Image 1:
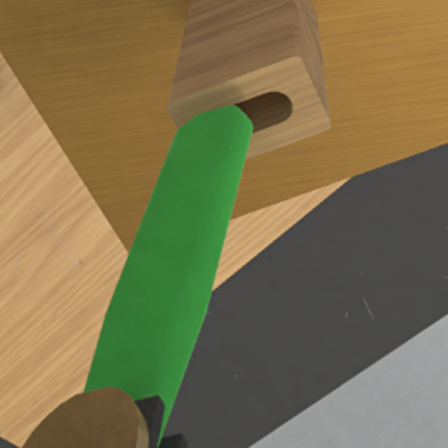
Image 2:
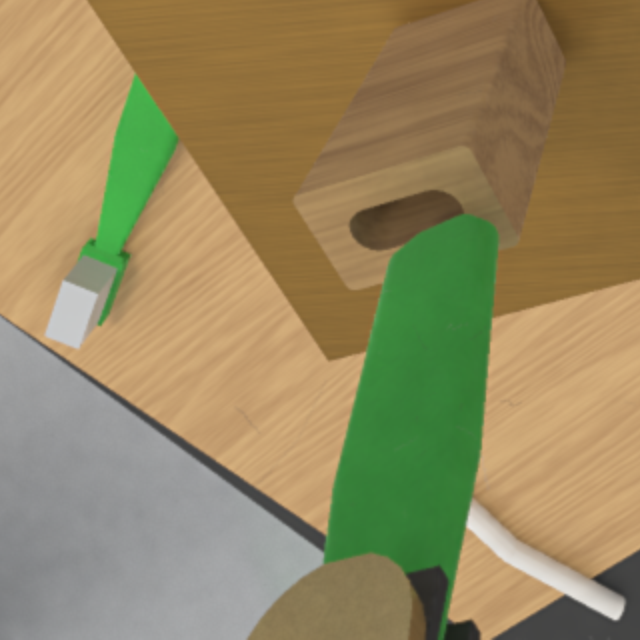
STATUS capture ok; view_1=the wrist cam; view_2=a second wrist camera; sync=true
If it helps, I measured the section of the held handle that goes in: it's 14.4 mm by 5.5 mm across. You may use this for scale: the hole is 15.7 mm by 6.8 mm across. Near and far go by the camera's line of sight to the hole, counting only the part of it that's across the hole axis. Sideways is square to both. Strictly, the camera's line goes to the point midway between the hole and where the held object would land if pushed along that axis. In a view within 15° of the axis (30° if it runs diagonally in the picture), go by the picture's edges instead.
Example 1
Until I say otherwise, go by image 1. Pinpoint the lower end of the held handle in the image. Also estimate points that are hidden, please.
(218, 116)
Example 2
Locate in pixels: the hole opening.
(250, 116)
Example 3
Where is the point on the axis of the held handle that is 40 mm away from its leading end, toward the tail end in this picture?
(149, 330)
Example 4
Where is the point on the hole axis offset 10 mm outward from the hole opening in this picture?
(248, 152)
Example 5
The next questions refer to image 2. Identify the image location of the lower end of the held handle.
(446, 233)
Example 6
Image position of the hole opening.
(406, 220)
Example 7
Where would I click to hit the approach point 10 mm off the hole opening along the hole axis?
(382, 276)
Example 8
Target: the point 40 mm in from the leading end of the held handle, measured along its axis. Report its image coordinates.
(403, 492)
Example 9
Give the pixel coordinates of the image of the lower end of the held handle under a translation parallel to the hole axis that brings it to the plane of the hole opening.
(448, 228)
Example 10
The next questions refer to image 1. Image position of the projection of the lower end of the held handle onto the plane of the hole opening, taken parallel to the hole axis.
(218, 113)
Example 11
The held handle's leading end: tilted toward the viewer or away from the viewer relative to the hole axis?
Toward
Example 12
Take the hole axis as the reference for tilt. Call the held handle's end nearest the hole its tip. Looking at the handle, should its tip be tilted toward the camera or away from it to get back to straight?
away
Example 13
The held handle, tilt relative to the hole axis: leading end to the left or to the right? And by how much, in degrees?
Right, 8°
